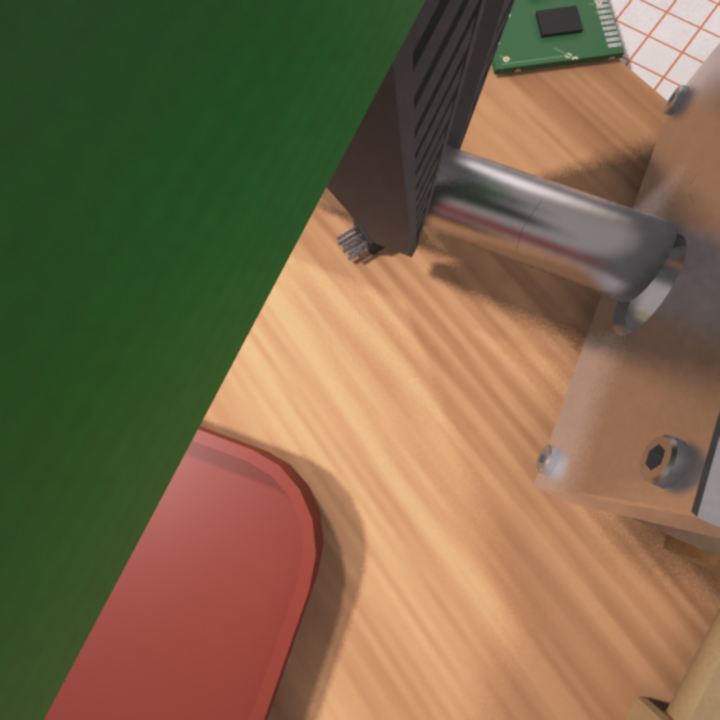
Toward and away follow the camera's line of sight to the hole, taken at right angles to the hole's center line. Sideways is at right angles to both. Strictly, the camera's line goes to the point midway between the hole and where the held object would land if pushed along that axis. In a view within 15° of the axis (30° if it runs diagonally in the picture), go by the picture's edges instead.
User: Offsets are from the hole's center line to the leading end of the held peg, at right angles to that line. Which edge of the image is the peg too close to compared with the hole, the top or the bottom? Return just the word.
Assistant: top
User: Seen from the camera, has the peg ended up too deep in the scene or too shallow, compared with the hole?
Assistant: Too deep
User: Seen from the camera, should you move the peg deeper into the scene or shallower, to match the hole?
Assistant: Shallower
